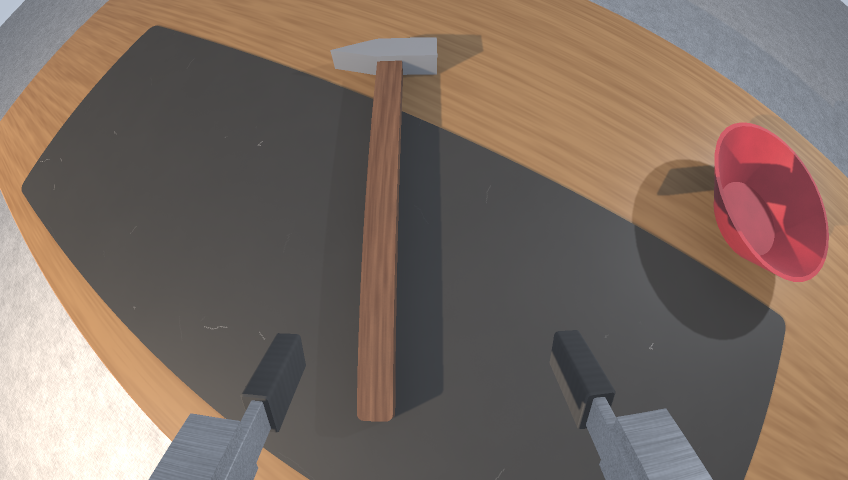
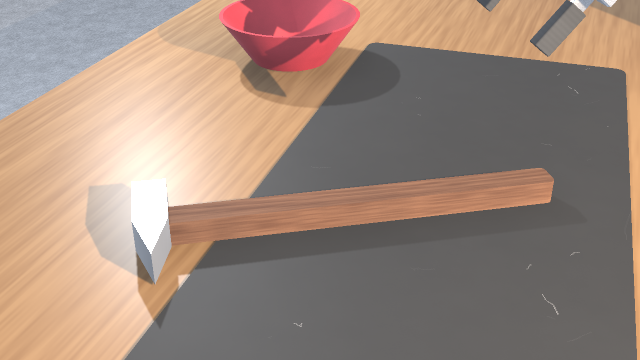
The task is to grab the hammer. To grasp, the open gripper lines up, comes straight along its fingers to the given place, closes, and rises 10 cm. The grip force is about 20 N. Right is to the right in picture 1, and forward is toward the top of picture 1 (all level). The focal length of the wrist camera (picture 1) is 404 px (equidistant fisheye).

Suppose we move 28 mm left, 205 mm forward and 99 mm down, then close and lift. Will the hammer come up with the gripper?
Yes

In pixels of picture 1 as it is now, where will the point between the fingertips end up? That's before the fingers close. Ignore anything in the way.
(389, 76)

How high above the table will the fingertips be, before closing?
9 mm

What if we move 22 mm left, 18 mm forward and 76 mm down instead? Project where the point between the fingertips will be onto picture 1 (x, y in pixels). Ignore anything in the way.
(383, 329)

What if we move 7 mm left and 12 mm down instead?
(406, 356)

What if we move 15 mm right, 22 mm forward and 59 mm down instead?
(459, 315)

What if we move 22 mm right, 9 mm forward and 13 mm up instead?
(508, 313)

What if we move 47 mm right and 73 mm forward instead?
(552, 146)

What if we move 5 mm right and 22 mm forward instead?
(443, 281)

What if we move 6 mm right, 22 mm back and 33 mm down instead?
(443, 417)

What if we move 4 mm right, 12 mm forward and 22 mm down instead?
(439, 324)
